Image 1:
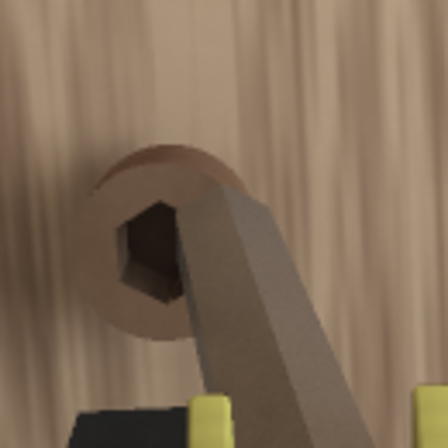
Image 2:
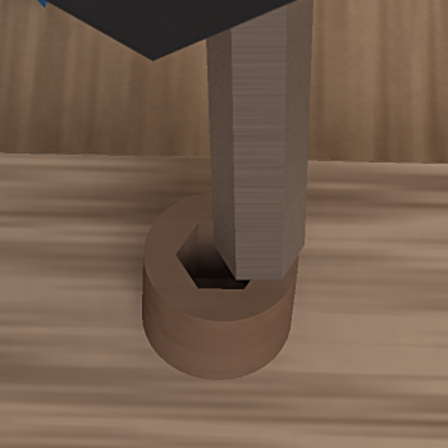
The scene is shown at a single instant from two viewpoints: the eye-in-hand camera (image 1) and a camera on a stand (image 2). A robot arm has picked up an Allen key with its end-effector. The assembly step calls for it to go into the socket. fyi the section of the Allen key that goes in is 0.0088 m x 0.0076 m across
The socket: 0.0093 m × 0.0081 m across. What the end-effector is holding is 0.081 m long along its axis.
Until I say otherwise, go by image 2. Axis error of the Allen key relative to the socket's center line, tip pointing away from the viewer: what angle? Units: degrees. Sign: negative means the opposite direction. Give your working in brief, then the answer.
Tip at (259, 247)
30 mm back along its center line: (259, 85)
If it were straight, that would be at (277, 55)
The difference has a component of 30.6 px toward the viewer
At about 9.18 px/mm, that's 30.6 / 9.18 = 3.3 mm
Its rear end leans asin(3.3 / 30) = 6° that way, so its tip points away from the viewer
Answer: 6

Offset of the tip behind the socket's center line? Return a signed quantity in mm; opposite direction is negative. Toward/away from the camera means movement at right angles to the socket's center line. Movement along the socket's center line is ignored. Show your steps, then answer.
Tip at (259, 247), socket at (221, 255)
Gap along the axis ≈ 10.5 mm
Pushed straight in, it lands at (253, 304)
Its miss has a component of 46.0 px toward the viewer
Scale that way ≈ 8.29 px/mm
Offset = 46.0 / 8.29 = 5.5 mm
Answer: -5.5
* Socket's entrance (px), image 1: (163, 252)
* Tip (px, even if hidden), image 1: (223, 234)
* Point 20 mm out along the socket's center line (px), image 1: (145, 302)
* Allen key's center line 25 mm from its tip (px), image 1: (249, 317)
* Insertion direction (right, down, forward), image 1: [-0.06, -0.22, 0.97]
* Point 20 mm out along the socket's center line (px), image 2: (229, 139)
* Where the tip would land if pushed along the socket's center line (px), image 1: (227, 212)

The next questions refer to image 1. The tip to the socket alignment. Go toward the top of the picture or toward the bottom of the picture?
Down

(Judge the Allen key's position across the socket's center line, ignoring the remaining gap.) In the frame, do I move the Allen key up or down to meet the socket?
down
